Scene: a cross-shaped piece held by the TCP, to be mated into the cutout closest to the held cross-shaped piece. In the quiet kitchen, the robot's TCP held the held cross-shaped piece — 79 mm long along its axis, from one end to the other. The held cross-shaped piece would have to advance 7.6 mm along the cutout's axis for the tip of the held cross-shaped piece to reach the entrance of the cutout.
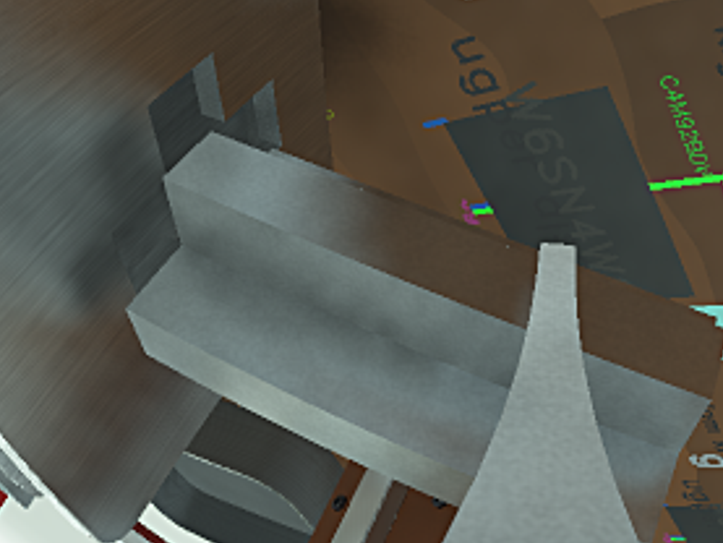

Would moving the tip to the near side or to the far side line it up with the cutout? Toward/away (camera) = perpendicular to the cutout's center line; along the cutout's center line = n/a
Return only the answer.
Far side
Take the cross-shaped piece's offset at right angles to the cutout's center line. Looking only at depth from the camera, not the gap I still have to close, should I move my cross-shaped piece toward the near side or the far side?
Toward the far side.
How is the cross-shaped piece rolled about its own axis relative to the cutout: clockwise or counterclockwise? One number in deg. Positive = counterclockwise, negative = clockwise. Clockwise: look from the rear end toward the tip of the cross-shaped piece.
0
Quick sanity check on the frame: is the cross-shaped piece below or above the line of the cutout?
Below
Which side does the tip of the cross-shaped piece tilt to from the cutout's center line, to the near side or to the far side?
Near side
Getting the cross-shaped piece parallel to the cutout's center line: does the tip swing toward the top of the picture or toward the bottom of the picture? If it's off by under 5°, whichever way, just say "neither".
neither
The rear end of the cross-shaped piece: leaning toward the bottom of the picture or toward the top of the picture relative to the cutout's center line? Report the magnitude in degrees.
Down, 2°
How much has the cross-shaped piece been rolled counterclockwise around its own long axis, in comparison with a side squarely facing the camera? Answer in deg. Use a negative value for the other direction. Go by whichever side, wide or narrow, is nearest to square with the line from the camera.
-33
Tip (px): [209, 245]
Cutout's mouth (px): [205, 183]
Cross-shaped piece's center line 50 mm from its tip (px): [489, 367]
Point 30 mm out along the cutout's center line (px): [352, 238]
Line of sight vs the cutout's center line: 54°
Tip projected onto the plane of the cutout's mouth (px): [175, 231]
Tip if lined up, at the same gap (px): [239, 196]
